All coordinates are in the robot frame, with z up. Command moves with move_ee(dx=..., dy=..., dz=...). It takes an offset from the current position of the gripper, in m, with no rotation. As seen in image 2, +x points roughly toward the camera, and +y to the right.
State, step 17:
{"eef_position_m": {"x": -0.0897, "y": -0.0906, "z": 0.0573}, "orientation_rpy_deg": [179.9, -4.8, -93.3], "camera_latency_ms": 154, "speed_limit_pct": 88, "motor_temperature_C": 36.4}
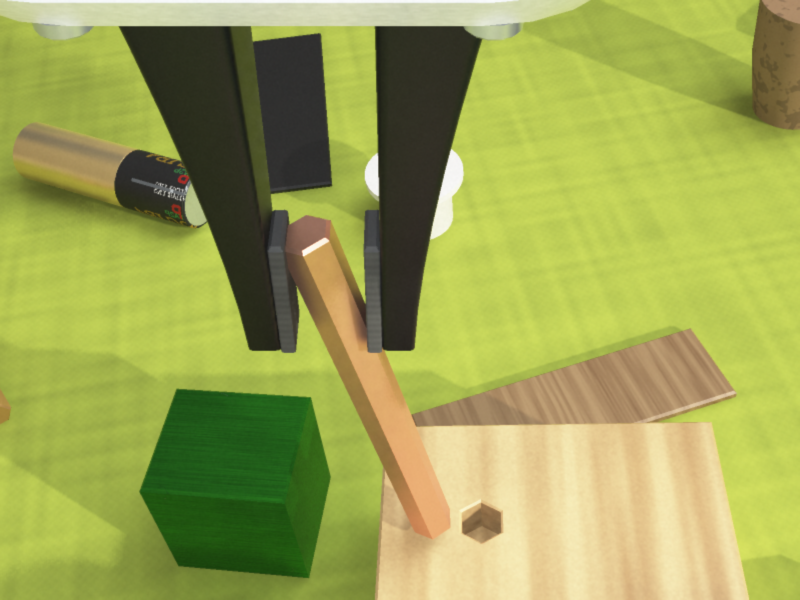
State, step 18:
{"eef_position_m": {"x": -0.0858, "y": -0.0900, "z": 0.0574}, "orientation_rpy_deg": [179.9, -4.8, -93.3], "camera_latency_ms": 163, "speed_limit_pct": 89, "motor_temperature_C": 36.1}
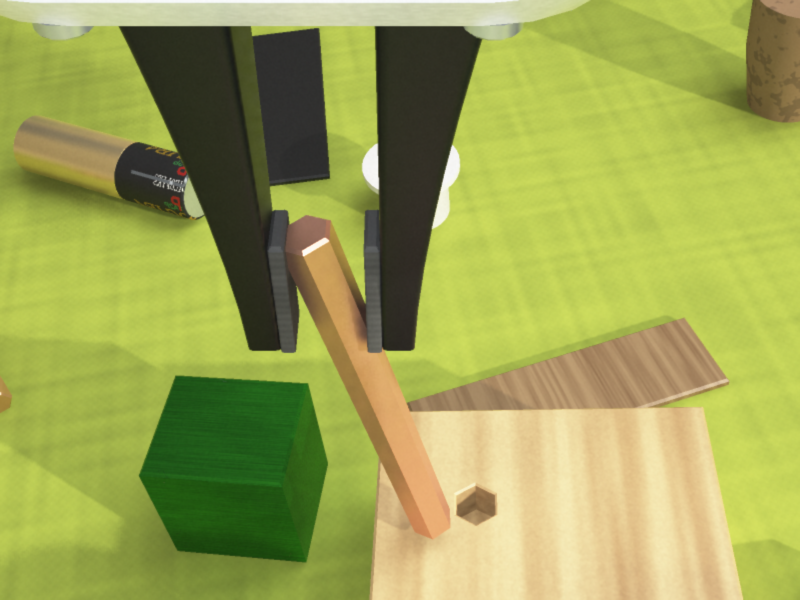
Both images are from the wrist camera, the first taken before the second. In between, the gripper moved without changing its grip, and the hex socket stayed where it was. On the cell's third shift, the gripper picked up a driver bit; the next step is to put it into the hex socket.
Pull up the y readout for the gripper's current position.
-0.0900 m

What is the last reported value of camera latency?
163 ms

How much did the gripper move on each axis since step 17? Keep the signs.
{"x": 0.0039, "y": 0.0006, "z": 0.0001}

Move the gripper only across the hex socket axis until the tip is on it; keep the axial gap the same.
move_ee(dx=-0.0045, dy=0.0083, dz=0.0000)
